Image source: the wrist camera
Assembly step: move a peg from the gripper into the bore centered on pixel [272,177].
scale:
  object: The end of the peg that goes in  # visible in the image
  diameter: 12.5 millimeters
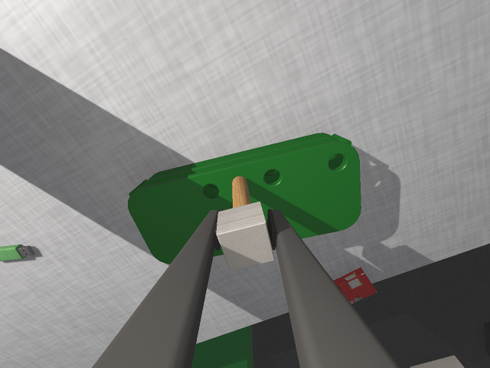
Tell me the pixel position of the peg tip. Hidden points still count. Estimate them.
(239, 183)
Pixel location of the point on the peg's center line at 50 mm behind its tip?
(243, 213)
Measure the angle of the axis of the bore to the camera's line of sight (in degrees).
22°
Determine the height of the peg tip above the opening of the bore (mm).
2 mm
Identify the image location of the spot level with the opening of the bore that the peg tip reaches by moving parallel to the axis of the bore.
(239, 181)
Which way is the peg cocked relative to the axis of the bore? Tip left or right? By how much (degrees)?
Left, 4°
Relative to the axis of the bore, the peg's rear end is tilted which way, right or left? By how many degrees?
Right, 4°
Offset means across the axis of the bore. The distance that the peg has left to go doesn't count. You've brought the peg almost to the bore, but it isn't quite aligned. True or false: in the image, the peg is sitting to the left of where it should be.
True
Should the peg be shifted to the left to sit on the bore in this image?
No
